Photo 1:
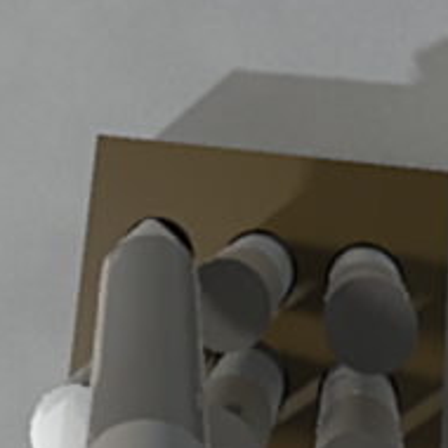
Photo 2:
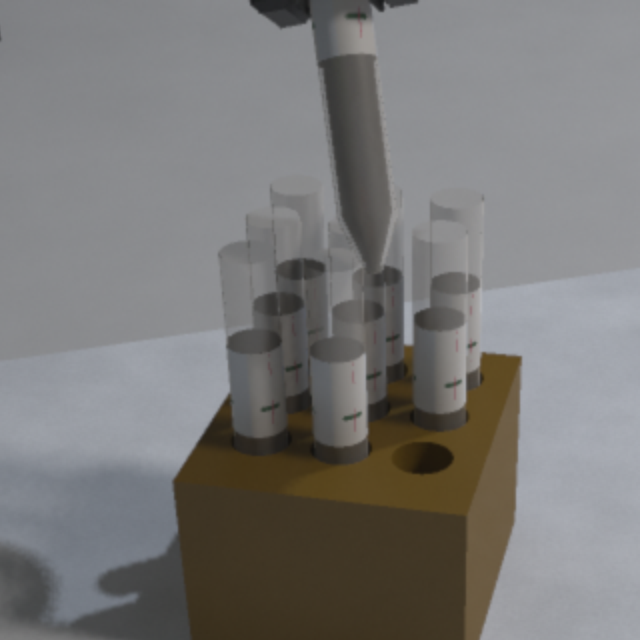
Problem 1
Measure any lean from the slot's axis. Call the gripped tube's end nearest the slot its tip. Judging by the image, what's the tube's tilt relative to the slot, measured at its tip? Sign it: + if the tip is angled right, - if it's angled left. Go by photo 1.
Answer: -10°

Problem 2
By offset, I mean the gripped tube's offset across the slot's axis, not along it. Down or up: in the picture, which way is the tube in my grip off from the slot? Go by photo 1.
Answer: up

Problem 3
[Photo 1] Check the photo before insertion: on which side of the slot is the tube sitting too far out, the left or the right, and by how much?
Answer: The right, 7.3 mm

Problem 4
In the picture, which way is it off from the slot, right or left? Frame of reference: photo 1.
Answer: right

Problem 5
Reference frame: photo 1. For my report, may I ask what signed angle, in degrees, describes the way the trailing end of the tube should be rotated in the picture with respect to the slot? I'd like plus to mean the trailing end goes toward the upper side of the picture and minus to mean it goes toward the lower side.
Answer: +28°

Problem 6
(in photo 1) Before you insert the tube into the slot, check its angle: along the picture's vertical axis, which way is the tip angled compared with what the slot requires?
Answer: Up

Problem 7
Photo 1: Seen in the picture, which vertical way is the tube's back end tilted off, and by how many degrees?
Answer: Down, 28°
